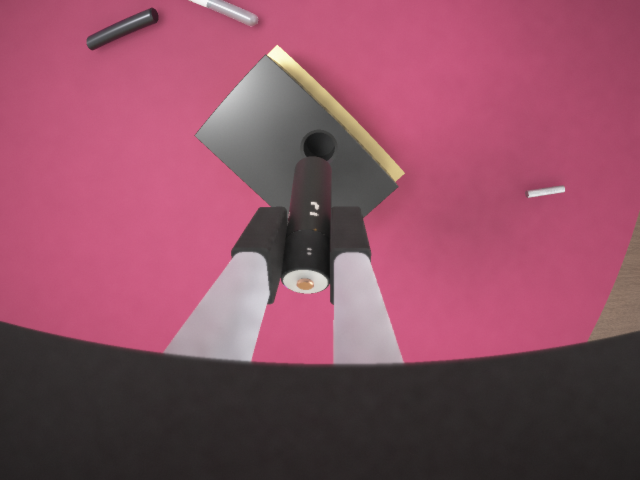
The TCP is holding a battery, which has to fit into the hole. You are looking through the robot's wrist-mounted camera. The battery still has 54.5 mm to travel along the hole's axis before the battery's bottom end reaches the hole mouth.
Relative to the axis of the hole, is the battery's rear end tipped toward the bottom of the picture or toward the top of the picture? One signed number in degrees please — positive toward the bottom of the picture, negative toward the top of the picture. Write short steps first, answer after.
Leading end at [313, 170]
50 mm back along its center line: [305, 282]
If it were straight, that would be at [301, 212]
The difference has a component of 79.1 px toward the bottom of the picture
At about 3.42 px/mm, that's 79.1 / 3.42 = 23.1 mm
Its rear end leans asin(23.1 / 50) = 28° that way, so its leading end points toward the top of the picture
Final answer: +28
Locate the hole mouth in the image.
[318, 148]
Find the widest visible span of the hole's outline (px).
32
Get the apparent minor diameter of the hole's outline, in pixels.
31
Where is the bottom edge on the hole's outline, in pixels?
[318, 163]
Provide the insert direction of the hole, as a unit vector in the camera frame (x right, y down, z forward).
[0.03, -0.41, 0.91]
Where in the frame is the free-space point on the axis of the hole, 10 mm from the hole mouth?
[318, 150]
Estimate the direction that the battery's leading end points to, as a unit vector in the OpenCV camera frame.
[0.03, -0.78, 0.62]
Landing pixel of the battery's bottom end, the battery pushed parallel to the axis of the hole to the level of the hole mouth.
[318, 150]
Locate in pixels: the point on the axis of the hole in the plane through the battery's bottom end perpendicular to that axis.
[313, 167]
